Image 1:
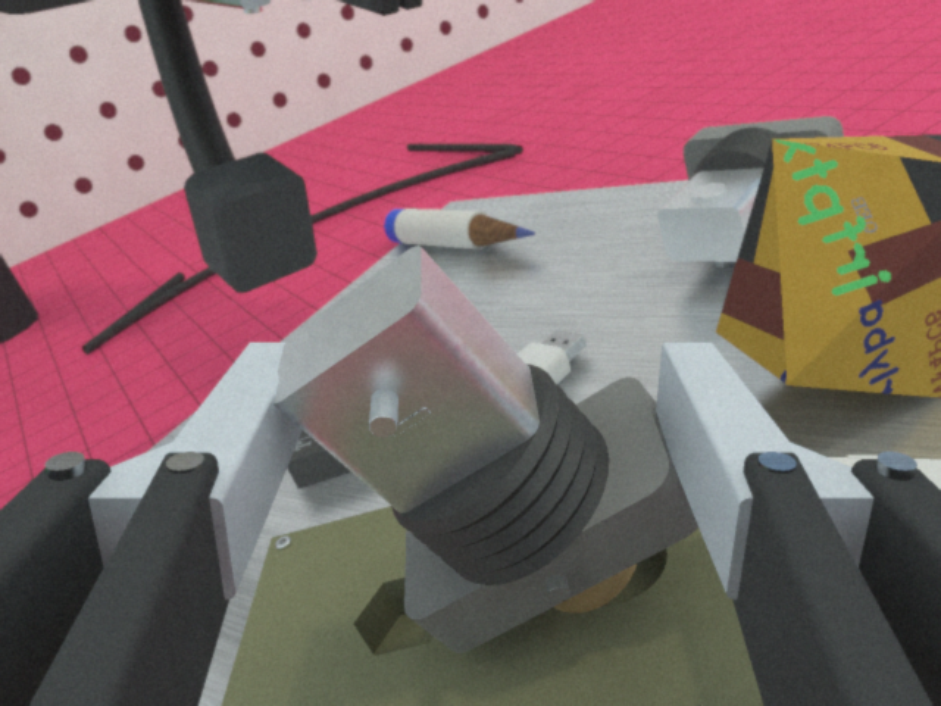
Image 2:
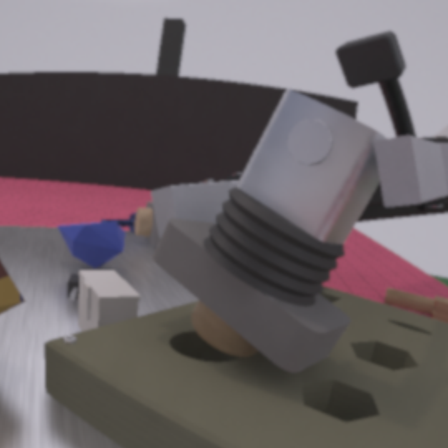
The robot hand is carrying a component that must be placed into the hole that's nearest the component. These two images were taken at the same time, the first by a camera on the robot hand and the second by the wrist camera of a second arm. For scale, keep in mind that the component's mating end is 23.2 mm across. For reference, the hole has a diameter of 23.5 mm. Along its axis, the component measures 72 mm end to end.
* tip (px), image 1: (590, 561)
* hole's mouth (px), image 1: (609, 560)
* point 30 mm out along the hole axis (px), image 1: (572, 446)
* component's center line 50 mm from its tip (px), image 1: (433, 407)
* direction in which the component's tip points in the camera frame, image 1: [0.60, 0.64, 0.48]
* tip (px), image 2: (224, 333)
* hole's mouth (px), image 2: (207, 345)
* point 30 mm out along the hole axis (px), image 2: (219, 249)
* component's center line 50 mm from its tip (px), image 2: (305, 188)
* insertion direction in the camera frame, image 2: [-0.12, 0.95, 0.29]
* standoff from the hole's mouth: 4.3 mm
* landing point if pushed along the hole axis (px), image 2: (222, 346)
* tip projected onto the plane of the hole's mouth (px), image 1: (596, 576)
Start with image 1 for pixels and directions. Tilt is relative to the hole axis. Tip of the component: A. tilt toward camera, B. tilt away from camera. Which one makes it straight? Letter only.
A
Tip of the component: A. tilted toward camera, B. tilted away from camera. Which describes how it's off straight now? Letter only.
B
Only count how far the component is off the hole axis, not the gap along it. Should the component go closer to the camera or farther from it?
Farther
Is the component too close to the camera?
Yes.
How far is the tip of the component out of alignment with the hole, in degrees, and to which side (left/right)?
20 degrees, right
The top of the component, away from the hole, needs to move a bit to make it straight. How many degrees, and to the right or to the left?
20° to the right
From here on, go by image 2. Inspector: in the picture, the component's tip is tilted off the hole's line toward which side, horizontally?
Left
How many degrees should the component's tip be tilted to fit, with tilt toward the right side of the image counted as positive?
19°
